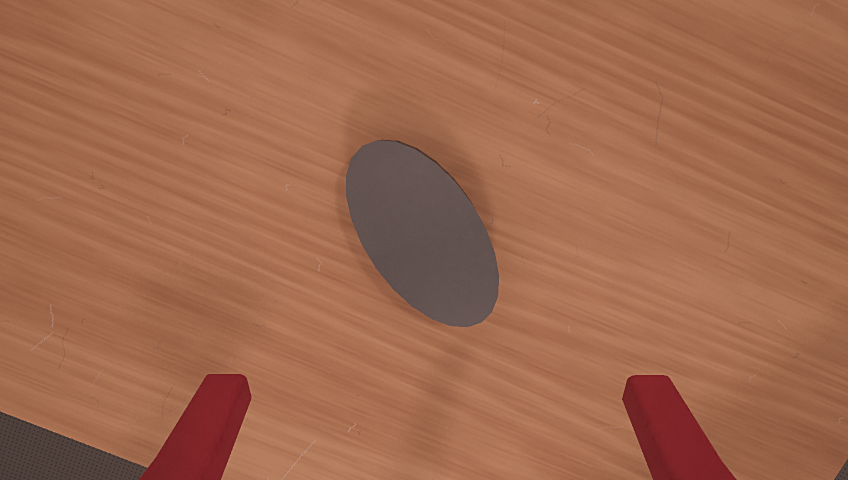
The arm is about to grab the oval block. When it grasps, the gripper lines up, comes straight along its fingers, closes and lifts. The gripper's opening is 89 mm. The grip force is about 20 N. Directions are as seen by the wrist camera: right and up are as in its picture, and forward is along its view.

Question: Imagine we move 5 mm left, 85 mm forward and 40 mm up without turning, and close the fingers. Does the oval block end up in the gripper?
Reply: Yes

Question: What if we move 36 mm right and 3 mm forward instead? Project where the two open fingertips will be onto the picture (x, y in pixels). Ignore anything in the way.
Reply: [401, 384] and [768, 385]

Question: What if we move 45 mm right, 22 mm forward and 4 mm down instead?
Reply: [436, 380] and [758, 381]

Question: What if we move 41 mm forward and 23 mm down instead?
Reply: [292, 424] and [574, 426]

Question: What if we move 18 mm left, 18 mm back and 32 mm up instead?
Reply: [130, 256] and [566, 255]
